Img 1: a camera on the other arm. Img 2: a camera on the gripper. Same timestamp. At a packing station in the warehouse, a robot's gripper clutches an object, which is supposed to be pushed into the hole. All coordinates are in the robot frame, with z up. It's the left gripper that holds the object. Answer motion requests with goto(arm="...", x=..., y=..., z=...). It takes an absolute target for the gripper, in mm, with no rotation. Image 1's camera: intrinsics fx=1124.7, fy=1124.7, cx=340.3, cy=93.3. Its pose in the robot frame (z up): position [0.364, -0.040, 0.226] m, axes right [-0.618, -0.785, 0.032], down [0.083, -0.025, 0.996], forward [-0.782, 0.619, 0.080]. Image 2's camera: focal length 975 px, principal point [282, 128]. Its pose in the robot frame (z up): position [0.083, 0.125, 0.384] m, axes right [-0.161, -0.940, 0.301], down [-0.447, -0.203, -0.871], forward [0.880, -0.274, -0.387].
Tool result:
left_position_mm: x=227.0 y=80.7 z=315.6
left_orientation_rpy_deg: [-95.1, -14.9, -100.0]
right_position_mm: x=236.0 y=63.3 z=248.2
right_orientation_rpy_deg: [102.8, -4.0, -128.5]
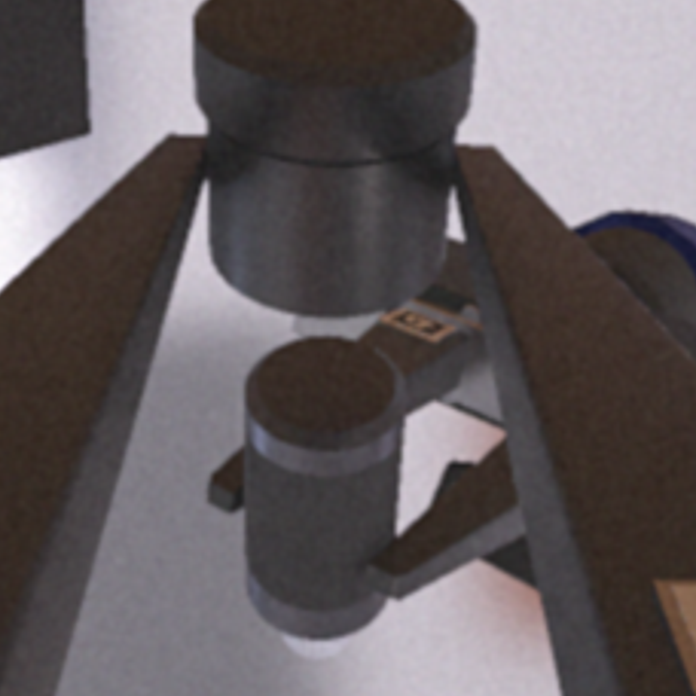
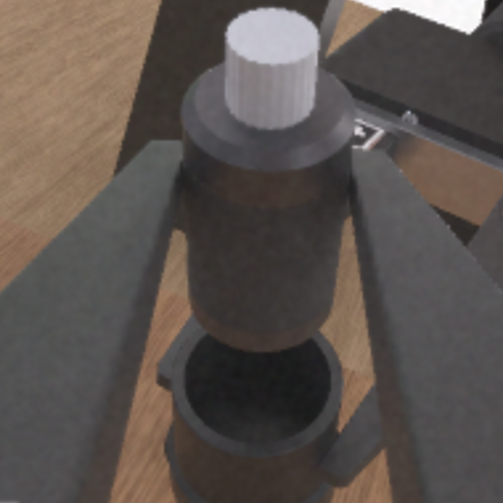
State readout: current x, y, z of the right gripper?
x=236.0 y=63.3 z=248.2
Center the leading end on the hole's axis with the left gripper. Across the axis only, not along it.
goto(arm="left", x=228.2, y=80.6, z=316.0)
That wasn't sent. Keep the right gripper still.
goto(arm="right", x=236.0, y=63.3, z=248.2)
